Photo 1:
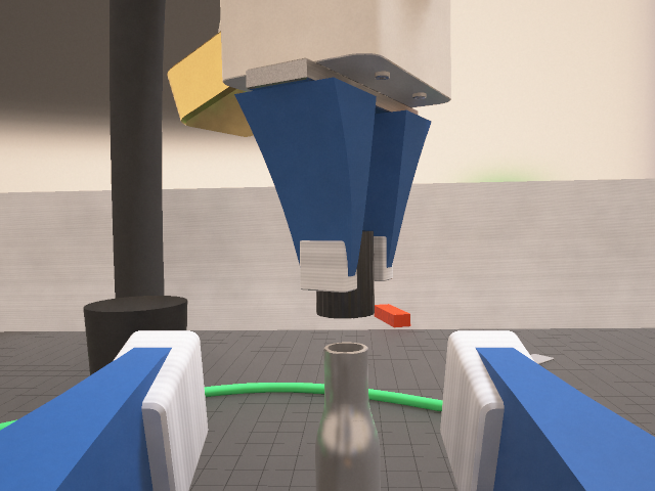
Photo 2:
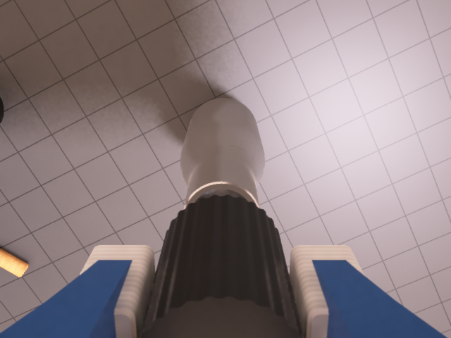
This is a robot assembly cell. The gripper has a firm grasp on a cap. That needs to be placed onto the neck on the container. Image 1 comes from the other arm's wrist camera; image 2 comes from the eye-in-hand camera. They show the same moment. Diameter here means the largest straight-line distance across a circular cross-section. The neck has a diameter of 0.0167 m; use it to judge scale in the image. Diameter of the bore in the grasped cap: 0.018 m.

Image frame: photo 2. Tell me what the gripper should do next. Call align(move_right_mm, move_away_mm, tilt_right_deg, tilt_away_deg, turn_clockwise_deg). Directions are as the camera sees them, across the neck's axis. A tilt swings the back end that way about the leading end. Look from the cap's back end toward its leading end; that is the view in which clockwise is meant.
align(-0.3, 0.0, 0, 0, 0)
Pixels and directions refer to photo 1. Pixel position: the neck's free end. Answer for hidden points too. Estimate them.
(345, 347)
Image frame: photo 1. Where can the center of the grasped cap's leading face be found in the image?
(345, 313)
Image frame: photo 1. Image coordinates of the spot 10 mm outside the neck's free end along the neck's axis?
(345, 321)
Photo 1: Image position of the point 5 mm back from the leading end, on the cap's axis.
(345, 299)
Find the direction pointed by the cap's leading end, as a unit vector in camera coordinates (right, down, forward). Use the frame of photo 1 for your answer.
[0.02, 1.00, 0.06]
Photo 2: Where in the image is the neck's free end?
(221, 218)
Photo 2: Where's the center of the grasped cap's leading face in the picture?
(222, 248)
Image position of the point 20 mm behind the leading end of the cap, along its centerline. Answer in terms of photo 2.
(221, 316)
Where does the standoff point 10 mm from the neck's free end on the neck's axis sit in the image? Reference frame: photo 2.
(221, 241)
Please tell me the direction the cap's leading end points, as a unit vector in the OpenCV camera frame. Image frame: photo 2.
[0.00, -0.33, 0.94]
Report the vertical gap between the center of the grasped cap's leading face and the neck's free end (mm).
13.1 mm
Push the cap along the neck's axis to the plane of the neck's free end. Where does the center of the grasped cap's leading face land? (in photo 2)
(222, 218)
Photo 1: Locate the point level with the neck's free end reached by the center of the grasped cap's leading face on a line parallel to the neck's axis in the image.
(346, 347)
